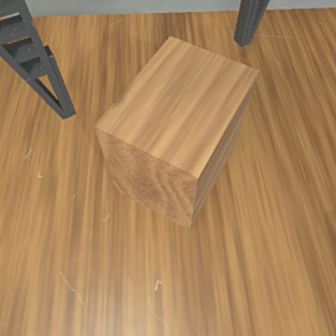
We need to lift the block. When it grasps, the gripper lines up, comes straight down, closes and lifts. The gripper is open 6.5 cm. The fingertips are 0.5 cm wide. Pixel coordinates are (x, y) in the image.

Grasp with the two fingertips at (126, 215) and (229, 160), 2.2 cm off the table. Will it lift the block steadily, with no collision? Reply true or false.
false
